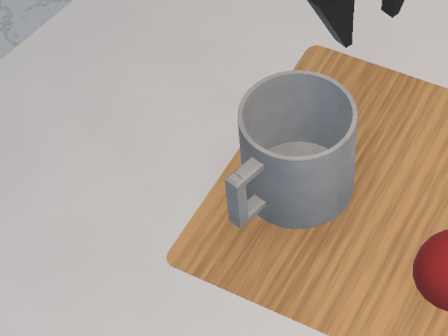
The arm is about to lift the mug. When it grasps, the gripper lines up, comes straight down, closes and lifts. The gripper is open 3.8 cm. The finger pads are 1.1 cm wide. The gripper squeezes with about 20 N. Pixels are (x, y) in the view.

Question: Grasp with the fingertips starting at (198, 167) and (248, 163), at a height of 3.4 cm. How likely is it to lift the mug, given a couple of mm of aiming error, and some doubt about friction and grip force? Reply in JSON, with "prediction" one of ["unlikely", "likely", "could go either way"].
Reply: {"prediction": "could go either way"}
